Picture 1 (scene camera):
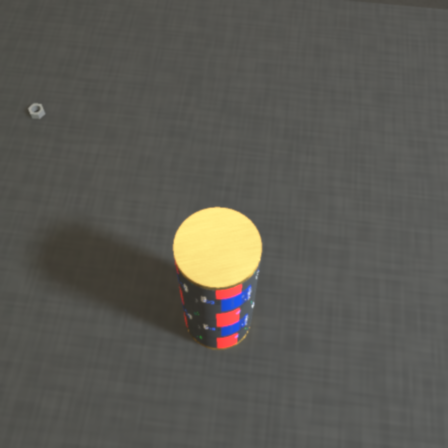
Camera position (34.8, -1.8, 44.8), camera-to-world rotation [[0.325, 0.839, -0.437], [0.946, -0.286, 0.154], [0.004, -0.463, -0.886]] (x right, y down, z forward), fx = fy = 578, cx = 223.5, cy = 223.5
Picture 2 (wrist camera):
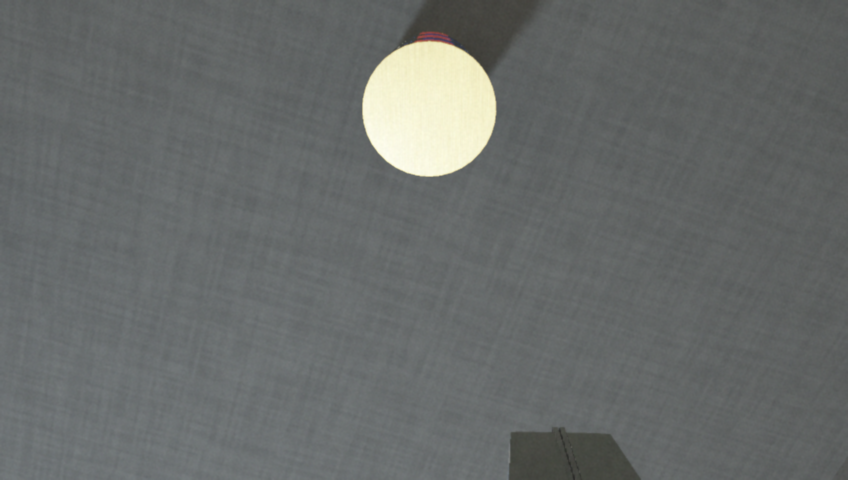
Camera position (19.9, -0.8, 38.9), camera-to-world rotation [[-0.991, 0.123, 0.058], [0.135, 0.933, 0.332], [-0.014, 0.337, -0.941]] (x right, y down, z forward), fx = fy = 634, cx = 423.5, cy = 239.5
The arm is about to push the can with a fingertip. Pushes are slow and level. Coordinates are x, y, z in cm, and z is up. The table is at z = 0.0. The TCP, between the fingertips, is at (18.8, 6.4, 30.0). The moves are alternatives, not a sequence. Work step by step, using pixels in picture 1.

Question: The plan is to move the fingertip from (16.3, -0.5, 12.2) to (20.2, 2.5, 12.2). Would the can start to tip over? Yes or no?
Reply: Center of mass: (218, 286)
Path: (148, 211) to (211, 250)
The push is 12.2 cm up, and the edge of the base is 2.6 cm past the center of mass.
Tipping takes table friction over about 0.2, and most tables have more.
Answer: Yes

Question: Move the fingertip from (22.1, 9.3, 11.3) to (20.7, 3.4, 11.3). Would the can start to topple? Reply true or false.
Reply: Center of mass: (218, 286)
Path: (321, 251) to (227, 258)
The push is 11.3 cm up, and the edge of the base is 2.6 cm past the center of mass.
Tipping takes table friction over about 0.2, and most tables have more.
Answer: true
